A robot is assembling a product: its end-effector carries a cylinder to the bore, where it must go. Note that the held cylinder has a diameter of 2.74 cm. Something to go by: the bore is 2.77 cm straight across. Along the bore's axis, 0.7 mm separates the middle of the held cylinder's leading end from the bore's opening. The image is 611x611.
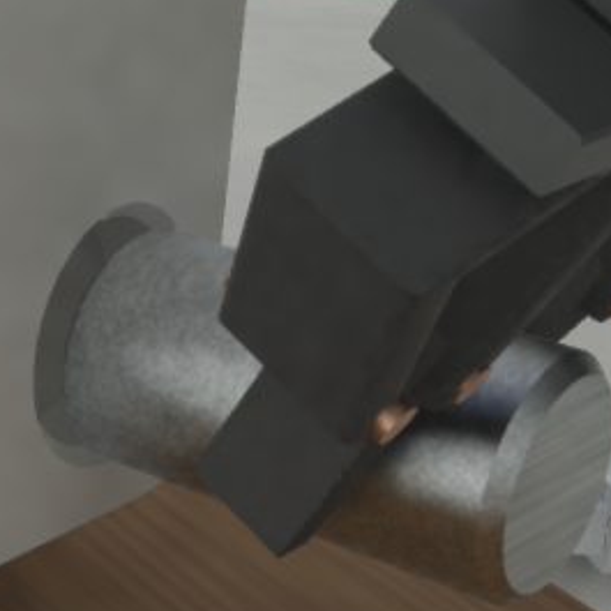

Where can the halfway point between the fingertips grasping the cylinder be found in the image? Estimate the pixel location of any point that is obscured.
(330,461)
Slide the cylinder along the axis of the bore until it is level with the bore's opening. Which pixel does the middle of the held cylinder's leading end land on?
(120,338)
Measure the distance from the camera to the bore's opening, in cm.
24.1 cm
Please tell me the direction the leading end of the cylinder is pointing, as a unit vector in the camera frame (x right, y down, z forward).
[-0.76, -0.31, 0.57]
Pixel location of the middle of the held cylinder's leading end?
(125,340)
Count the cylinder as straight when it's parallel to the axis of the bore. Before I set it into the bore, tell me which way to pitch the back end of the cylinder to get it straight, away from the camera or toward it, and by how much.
Away from the camera by 2°
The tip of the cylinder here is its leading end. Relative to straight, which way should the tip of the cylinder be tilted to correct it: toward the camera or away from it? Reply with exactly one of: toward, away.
toward
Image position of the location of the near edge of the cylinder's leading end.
(70,324)
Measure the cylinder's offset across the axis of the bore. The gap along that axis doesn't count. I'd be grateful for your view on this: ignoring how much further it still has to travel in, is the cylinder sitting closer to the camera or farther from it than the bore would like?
farther
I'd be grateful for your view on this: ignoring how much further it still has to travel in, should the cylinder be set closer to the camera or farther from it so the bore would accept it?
closer
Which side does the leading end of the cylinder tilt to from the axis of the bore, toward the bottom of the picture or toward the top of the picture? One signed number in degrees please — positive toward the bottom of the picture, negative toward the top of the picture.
-2
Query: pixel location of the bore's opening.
(115,336)
